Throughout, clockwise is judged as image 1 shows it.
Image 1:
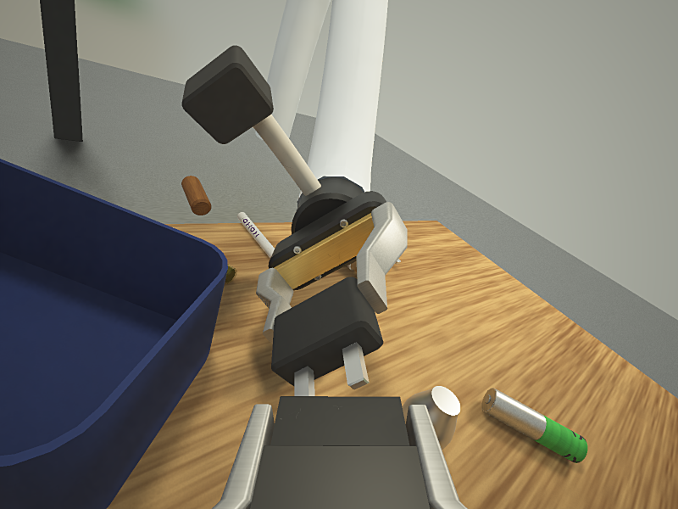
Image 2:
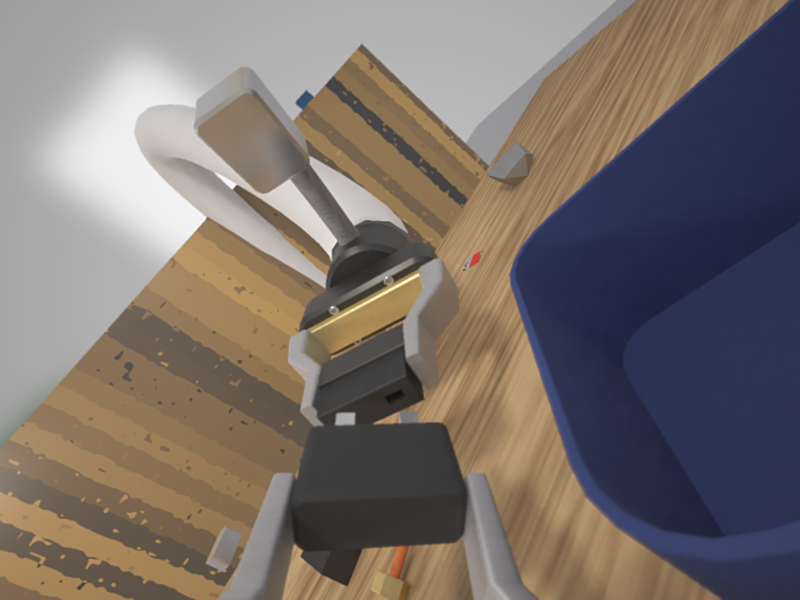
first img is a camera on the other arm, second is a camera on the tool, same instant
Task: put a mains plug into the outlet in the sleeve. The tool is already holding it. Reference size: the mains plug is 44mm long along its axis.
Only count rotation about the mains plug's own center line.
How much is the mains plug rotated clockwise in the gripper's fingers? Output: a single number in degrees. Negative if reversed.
0
